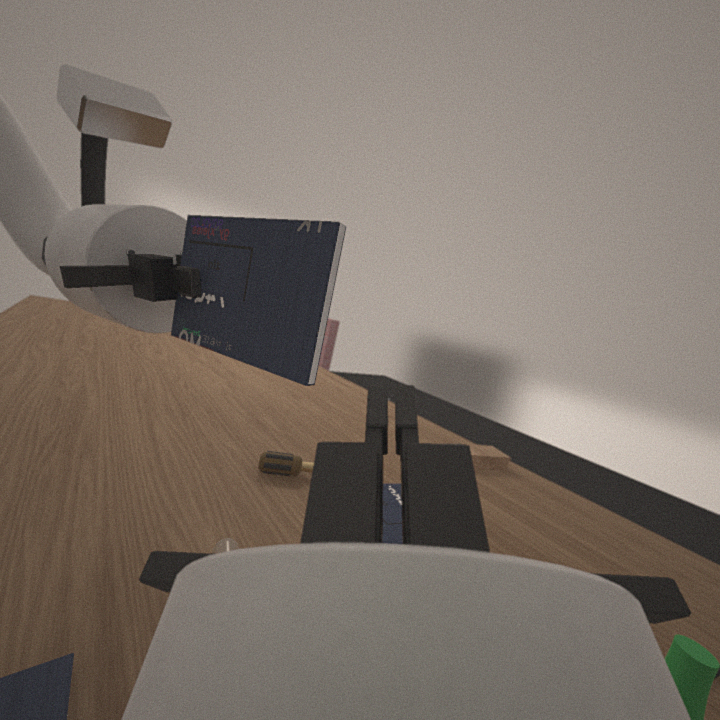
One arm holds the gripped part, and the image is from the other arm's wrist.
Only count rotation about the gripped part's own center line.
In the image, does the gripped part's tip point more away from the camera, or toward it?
toward

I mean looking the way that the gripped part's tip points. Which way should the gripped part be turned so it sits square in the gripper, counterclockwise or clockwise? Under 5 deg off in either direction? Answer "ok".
clockwise

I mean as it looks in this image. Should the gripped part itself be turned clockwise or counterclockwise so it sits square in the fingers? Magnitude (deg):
15 deg counterclockwise

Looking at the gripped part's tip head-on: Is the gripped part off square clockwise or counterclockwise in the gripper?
clockwise
